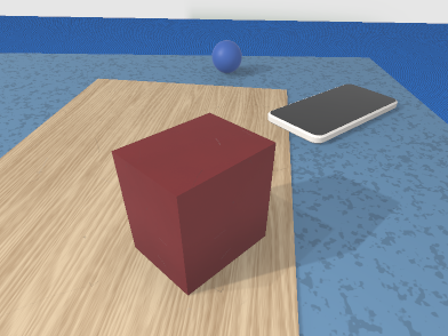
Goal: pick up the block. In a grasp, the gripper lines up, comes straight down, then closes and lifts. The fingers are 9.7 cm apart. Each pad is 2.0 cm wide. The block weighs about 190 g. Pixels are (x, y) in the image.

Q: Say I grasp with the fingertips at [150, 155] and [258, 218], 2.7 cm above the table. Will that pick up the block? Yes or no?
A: Yes
